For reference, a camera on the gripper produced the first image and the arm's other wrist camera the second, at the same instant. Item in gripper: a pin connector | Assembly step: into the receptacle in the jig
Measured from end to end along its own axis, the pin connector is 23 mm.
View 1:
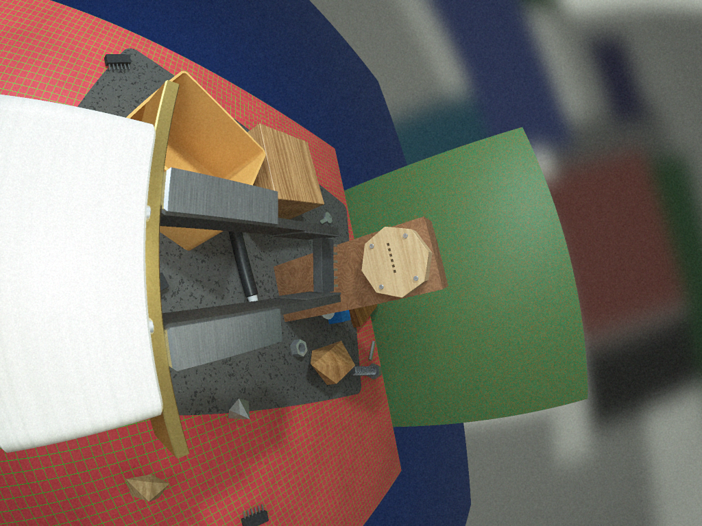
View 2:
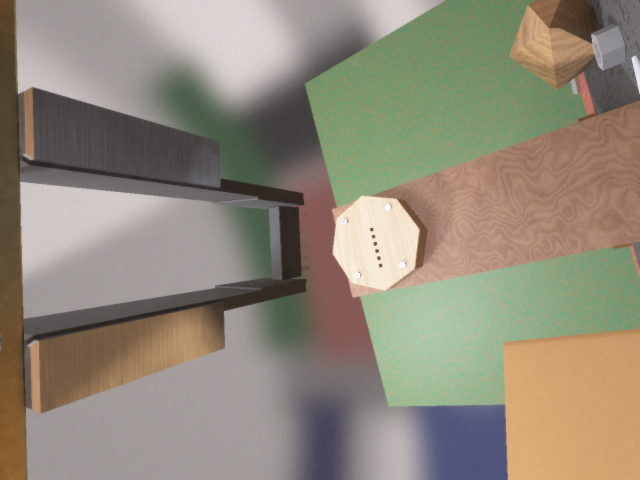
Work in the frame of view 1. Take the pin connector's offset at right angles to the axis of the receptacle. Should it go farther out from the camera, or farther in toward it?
Farther in toward the camera, 4.4 mm.
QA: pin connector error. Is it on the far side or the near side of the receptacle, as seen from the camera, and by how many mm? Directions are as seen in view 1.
Far side, 4.4 mm
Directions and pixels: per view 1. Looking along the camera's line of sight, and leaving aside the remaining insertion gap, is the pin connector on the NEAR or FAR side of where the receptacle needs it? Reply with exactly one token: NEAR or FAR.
FAR
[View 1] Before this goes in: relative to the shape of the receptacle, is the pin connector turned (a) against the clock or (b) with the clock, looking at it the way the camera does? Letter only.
b
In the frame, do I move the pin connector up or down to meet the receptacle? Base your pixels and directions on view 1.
up
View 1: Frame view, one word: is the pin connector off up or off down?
down
